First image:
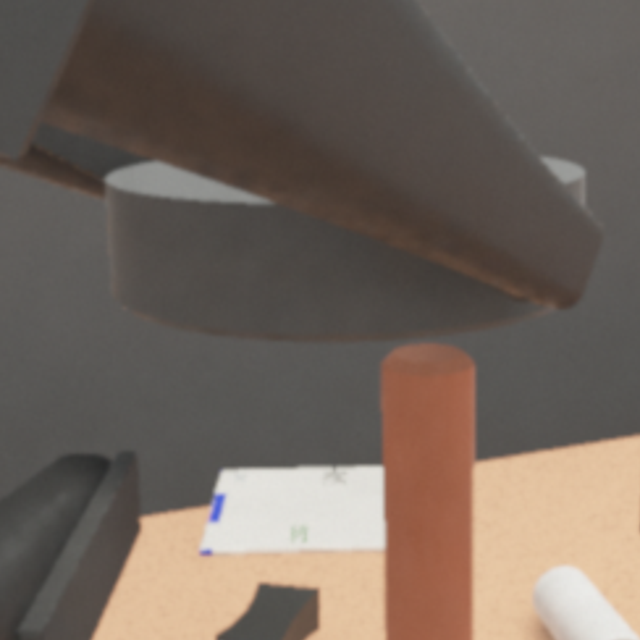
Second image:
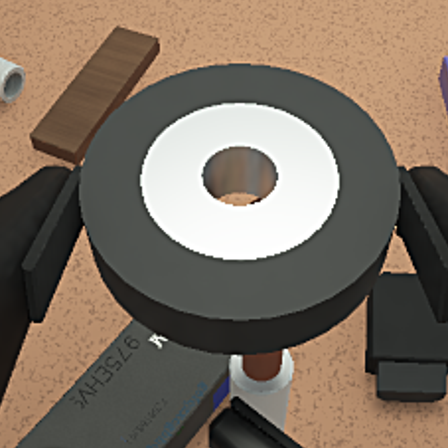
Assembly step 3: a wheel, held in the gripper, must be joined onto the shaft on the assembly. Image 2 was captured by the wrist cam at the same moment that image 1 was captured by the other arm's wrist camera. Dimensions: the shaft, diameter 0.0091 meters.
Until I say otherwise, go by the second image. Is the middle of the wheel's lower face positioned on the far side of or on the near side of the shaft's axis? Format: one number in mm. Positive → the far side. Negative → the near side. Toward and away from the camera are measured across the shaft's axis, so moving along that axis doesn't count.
-6
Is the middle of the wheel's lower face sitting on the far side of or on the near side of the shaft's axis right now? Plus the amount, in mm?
6 mm to the near side
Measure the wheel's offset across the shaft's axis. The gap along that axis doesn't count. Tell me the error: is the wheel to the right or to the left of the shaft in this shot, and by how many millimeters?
To the left, 5 millimeters
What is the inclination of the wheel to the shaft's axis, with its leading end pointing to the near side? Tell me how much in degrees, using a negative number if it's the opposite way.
0
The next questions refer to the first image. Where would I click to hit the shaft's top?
(427, 352)
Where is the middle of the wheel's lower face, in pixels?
(348, 286)
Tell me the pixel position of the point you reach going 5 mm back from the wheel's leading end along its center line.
(347, 235)
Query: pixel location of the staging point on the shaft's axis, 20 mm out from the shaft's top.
(426, 149)
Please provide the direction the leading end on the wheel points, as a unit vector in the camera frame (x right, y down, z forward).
[0.01, 0.98, 0.19]
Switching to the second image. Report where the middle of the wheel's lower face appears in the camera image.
(239, 221)
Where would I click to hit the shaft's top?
(270, 215)
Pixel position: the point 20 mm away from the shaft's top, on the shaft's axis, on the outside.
(274, 134)
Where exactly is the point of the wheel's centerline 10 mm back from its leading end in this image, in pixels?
(239, 180)
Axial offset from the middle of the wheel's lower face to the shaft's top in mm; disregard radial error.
7 mm
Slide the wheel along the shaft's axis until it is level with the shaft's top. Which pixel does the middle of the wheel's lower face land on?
(239, 245)
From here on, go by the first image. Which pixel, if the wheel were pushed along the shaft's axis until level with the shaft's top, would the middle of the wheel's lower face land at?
(349, 353)
